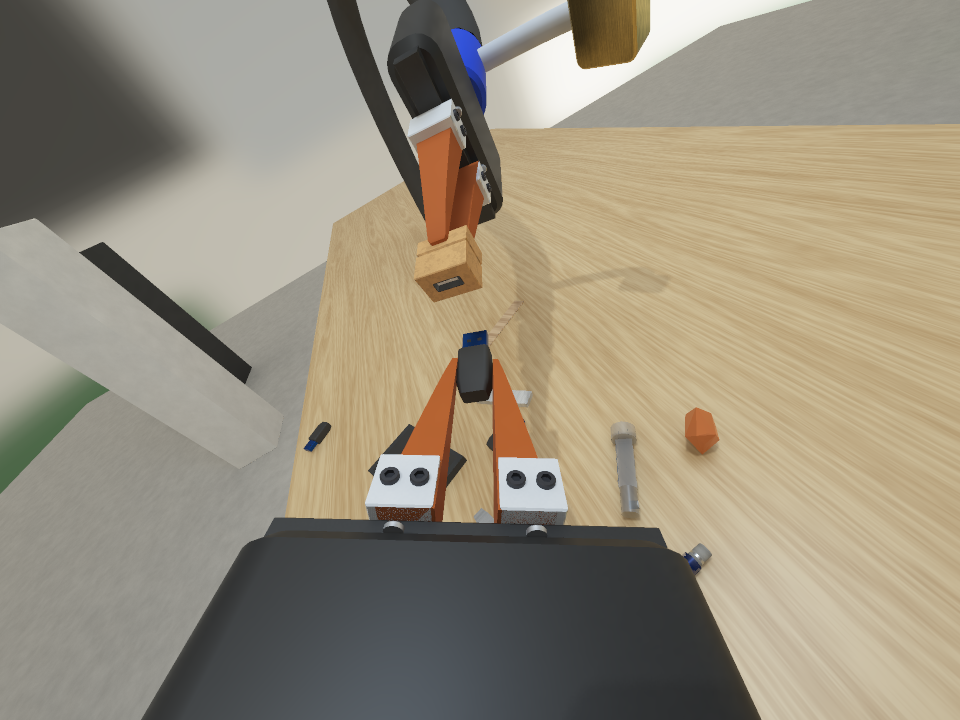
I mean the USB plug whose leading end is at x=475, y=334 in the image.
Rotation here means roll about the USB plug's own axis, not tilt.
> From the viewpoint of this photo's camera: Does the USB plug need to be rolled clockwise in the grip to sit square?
yes
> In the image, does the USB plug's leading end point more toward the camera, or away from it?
away
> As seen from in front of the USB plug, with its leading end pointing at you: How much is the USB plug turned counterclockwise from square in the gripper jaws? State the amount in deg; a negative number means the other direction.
-15
